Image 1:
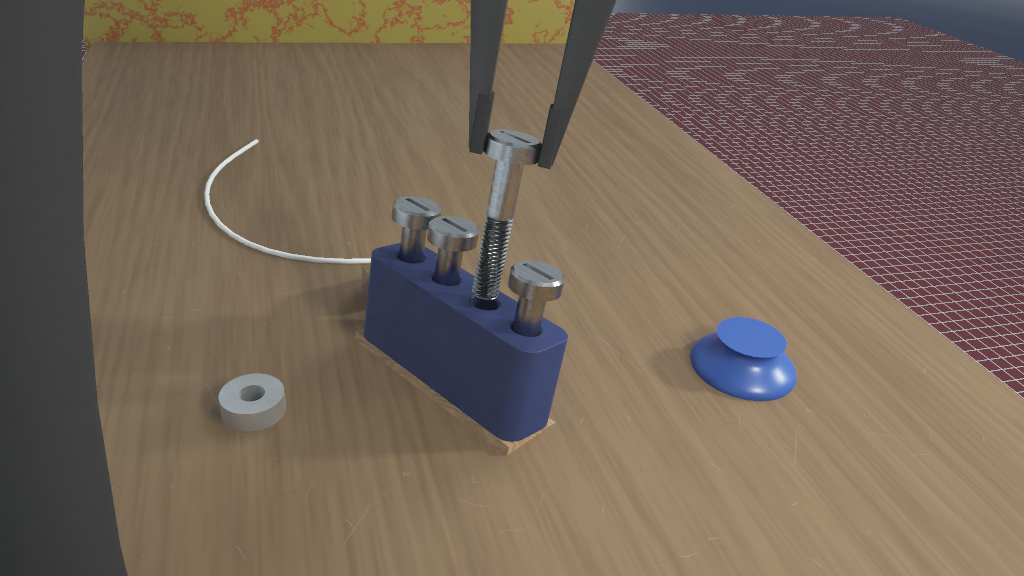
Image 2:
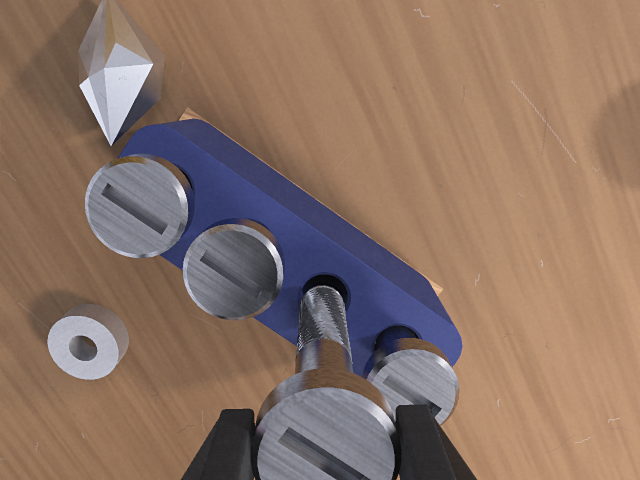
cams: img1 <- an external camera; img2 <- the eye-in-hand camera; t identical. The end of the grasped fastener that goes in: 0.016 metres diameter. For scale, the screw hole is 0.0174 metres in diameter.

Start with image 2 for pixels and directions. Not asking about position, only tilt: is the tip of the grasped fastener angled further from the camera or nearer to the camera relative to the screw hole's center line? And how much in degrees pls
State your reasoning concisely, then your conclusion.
If it were straight, the grasped fastener would be seen about 20° from end-on
It's seen about 19° from end-on
Its tail end leans 20 - 19 = 1° nearer to the camera, so its tip points further from the camera
Final answer: 1° further

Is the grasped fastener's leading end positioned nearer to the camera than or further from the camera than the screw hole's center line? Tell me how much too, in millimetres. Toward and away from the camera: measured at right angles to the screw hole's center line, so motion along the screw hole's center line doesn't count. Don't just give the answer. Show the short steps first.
Image 2: tip at x=322, y=305, screw hole at x=324, y=297
Image 1: tip at x=484, y=294, screw hole at x=484, y=302
Let g be the gap along the axis, d the offset away from image 2's camera, and s the offset to the right in image 2
s ≈ -0.7 mm
In image 2 it looks 2.8 mm out along the axis: 0.33 g + 0.94 d = 2.8
In image 1 it looks 4.3 mm out along the axis: 0.89 g - 0.46 d - 0.04 s = 4.3
Solving: g = 5.4 mm, d = 1.1 mm
Final answer: 1.1 mm further
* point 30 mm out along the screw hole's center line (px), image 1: x=492, y=256
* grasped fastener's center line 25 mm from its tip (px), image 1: x=492, y=256
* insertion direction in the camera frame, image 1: [-0.17, 0.88, 0.44]
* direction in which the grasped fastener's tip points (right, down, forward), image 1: [-0.18, 0.89, 0.42]
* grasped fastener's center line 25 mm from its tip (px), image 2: x=322, y=331
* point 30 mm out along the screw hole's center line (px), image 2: x=324, y=329
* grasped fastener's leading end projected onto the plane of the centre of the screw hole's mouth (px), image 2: x=322, y=300
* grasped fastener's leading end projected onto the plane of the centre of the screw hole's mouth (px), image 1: x=483, y=302

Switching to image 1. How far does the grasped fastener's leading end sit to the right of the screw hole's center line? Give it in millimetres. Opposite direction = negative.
-0.8
